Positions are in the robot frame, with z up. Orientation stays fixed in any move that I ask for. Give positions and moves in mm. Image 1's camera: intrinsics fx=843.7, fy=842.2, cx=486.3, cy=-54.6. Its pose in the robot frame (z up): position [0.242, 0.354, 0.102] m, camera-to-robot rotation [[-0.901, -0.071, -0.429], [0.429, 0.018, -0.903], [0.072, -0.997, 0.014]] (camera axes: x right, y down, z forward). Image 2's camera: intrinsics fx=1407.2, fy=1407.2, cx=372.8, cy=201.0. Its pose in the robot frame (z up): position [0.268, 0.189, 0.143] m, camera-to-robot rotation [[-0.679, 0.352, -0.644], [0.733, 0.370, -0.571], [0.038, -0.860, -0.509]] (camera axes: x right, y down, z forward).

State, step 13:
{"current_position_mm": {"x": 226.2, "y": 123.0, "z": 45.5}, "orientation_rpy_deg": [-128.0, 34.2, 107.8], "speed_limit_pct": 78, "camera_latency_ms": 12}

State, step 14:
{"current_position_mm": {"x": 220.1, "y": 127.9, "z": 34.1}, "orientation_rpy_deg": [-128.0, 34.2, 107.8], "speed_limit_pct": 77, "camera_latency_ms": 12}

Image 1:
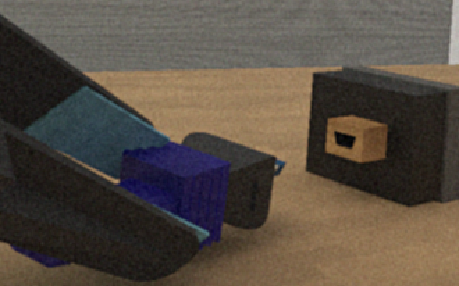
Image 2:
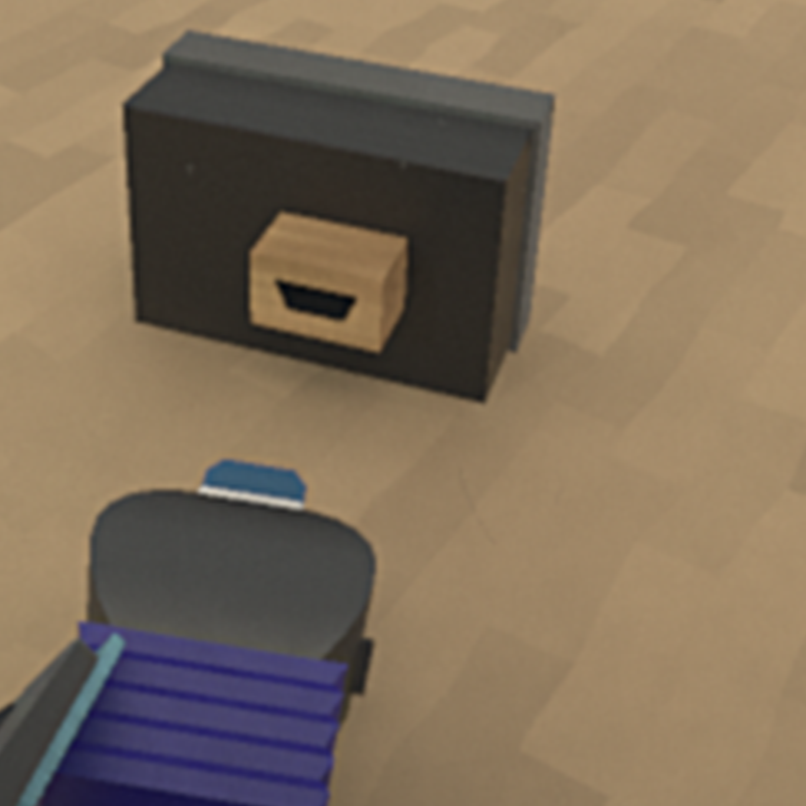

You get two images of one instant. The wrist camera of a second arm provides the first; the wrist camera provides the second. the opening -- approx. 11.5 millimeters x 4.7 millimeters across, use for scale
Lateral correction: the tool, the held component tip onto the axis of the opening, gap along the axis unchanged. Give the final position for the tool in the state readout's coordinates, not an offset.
{"x": 222.0, "y": 123.7, "z": 36.5}
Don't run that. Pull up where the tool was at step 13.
{"x": 226.2, "y": 123.0, "z": 45.5}
